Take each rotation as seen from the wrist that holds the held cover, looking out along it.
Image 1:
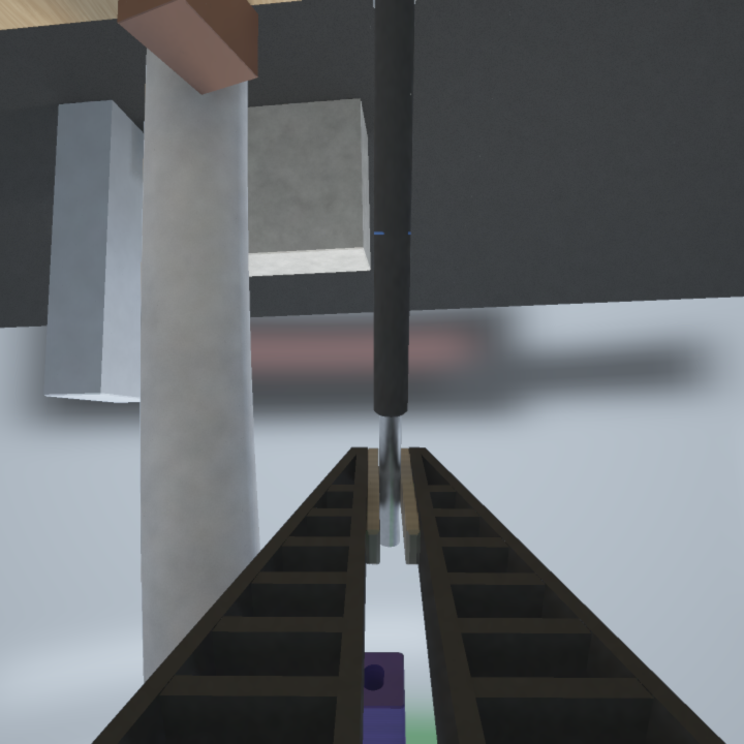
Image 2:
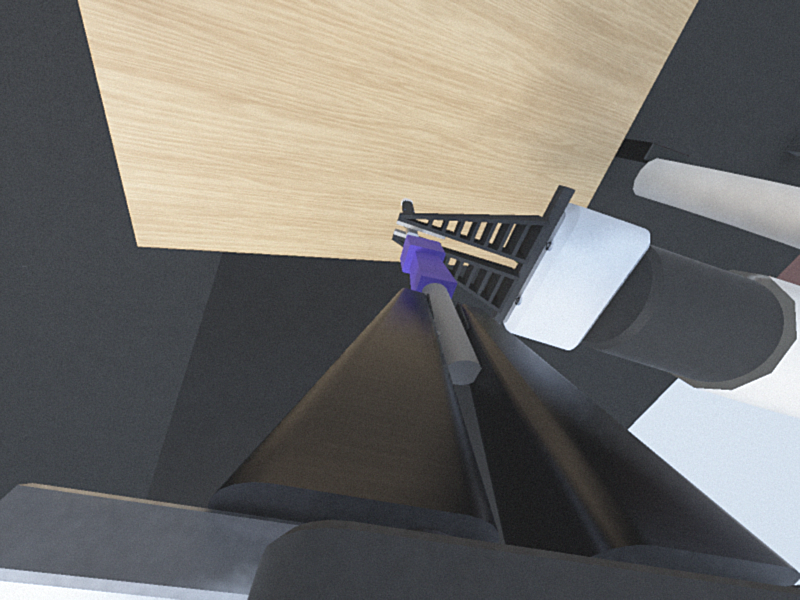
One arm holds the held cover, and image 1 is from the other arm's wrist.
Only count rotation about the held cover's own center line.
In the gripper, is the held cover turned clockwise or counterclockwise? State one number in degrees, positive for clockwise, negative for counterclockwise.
-2
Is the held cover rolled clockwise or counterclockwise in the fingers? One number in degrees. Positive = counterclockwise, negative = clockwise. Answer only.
2
